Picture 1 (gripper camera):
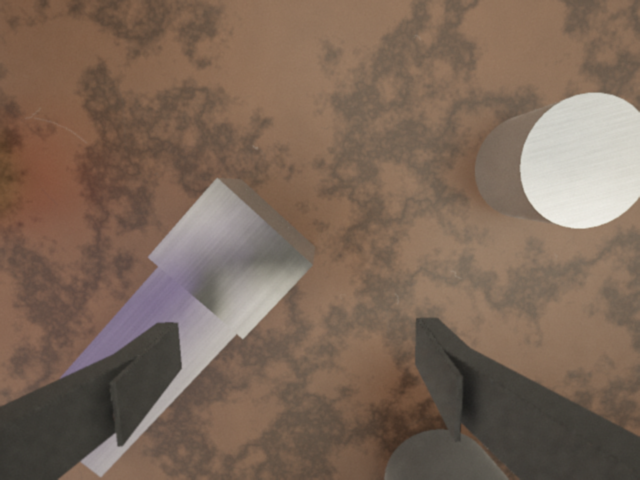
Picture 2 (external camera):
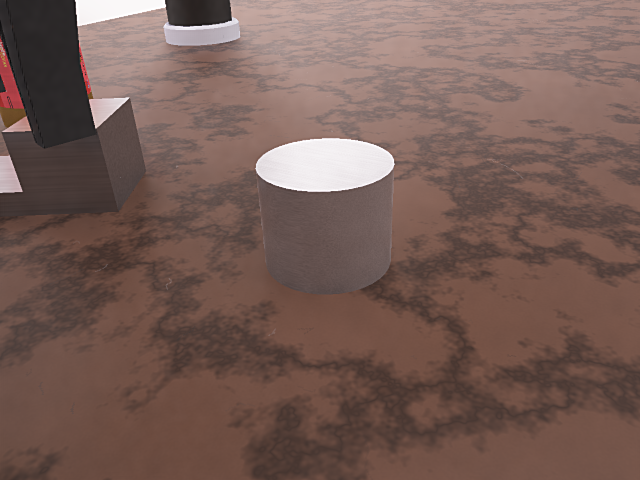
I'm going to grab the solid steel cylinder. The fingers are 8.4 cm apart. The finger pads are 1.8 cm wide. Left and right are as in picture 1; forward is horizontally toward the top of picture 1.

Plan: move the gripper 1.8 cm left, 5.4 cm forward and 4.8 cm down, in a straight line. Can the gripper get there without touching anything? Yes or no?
No
